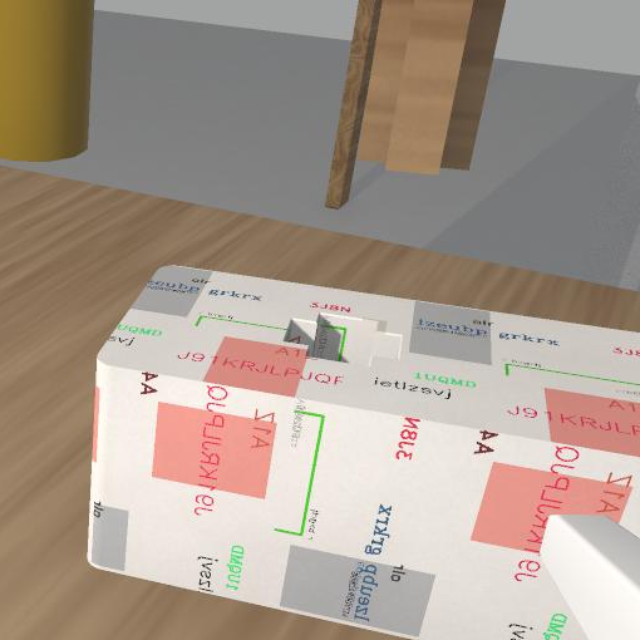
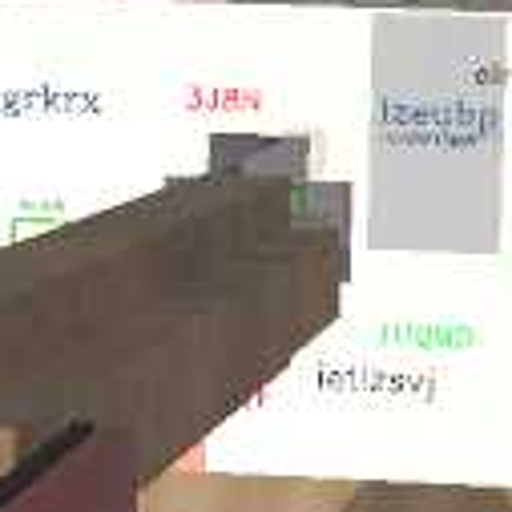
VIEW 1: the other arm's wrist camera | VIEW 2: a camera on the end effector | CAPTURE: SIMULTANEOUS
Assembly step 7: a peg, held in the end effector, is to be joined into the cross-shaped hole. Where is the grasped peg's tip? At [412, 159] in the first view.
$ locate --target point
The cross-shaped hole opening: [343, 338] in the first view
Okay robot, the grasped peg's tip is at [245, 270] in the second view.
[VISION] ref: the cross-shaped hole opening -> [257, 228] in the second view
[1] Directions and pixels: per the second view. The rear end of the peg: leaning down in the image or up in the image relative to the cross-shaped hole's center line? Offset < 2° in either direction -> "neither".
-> neither
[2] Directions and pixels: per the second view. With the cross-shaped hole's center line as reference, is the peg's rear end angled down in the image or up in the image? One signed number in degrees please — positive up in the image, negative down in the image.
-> 1
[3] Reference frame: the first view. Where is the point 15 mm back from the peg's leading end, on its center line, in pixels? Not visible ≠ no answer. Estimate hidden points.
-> [429, 67]
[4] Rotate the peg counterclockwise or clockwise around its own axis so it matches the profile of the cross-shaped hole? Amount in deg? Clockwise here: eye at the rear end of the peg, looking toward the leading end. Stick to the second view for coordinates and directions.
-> 1° clockwise
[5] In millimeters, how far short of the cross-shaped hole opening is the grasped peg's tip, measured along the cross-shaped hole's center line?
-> 35 mm
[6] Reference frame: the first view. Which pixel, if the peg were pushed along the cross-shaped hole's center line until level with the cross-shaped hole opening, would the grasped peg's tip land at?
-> [375, 341]
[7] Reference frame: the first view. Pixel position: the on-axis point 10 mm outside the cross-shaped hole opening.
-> [352, 289]
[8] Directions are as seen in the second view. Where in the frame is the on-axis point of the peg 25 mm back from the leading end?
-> [180, 308]
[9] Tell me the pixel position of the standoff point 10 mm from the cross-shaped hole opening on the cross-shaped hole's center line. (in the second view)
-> [239, 240]
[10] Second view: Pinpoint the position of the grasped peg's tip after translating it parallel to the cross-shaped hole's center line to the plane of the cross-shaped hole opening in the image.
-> [310, 223]
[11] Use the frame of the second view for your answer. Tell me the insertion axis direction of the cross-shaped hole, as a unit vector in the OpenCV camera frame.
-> [0.08, -0.13, 0.99]
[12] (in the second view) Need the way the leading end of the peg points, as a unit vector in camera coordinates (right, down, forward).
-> [0.09, -0.11, 0.99]
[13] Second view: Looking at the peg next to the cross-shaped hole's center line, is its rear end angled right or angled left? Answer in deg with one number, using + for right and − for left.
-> -1
